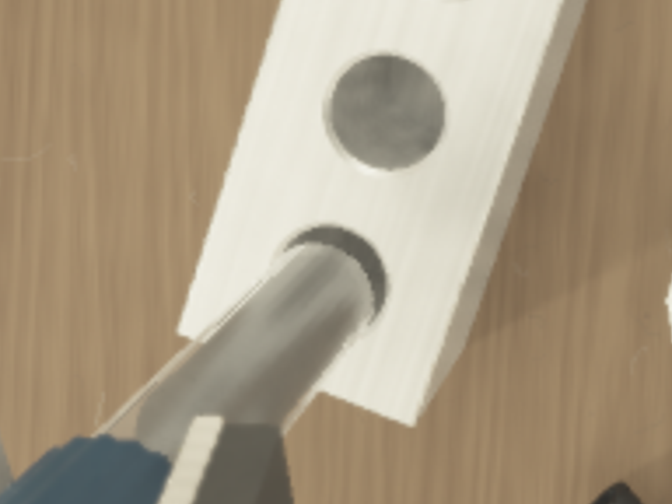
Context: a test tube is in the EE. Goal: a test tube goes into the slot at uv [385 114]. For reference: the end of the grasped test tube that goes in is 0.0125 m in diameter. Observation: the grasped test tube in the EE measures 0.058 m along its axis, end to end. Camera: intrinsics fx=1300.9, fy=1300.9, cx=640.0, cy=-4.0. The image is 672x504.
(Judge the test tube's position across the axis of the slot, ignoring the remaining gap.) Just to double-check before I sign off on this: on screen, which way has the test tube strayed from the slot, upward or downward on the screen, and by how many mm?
Downward, 15.7 mm
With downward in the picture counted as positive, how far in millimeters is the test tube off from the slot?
+15.7 mm
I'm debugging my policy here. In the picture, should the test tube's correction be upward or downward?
Upward
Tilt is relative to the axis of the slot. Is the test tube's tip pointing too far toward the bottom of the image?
No
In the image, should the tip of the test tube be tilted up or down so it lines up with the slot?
down
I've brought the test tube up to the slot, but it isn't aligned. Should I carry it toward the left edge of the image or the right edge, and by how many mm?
The right edge, 0.8 mm
